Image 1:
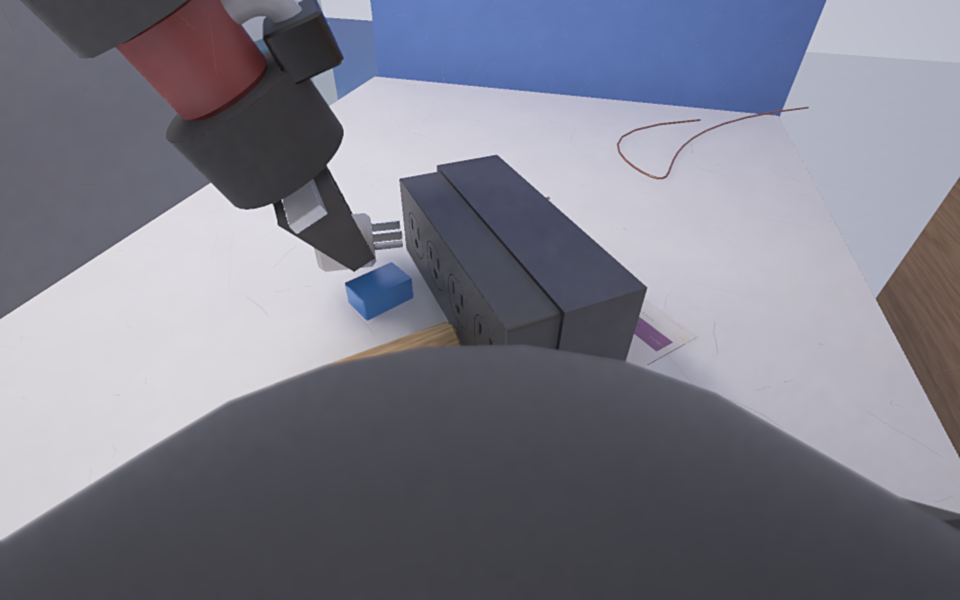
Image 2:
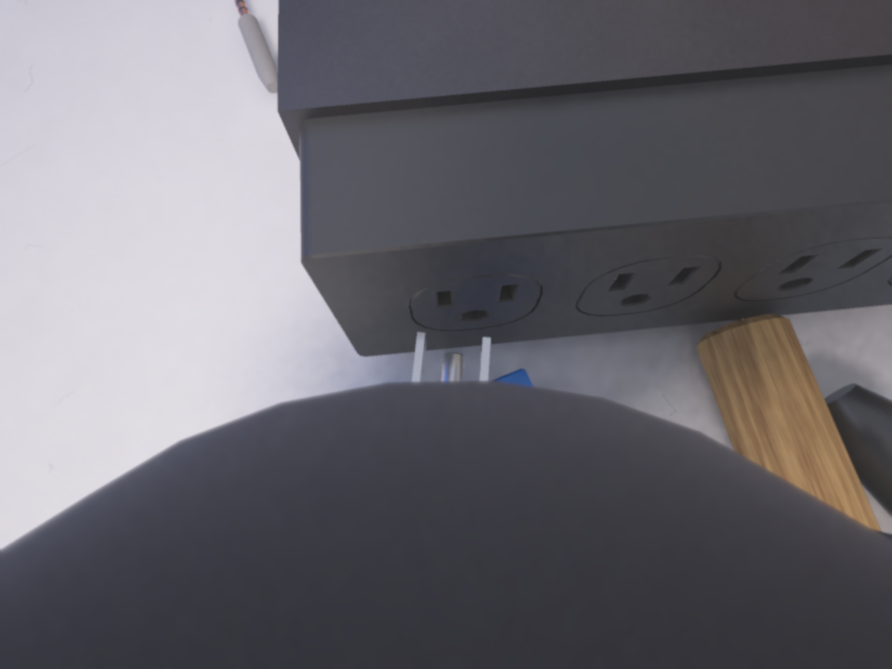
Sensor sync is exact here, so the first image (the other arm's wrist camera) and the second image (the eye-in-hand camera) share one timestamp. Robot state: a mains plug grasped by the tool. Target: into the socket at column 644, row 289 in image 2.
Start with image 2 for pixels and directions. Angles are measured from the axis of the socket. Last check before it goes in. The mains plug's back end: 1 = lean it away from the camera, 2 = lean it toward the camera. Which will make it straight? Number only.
1

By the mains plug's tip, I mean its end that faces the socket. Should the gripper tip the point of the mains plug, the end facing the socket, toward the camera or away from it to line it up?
Toward the camera

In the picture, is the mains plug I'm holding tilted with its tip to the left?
No

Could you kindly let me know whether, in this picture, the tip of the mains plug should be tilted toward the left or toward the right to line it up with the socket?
The tip should be tilted toward the left.
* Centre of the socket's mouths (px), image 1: (434, 265)
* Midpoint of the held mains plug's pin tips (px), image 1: (401, 236)
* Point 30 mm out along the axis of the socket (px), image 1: (386, 277)
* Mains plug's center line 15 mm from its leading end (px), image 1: (378, 238)
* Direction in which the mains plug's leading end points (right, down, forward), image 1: [0.97, -0.13, 0.18]
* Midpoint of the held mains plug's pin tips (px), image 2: (454, 346)
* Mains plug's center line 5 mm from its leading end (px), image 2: (452, 369)
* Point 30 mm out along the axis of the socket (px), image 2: (678, 431)
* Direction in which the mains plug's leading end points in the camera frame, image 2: [0.09, -0.94, 0.33]
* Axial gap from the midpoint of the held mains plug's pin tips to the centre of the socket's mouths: 8.0 mm
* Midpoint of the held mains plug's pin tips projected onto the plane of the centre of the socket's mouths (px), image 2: (450, 310)
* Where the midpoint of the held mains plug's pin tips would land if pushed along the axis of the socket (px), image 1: (413, 233)

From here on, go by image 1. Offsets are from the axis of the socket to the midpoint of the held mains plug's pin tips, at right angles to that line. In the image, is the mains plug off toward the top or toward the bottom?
Top
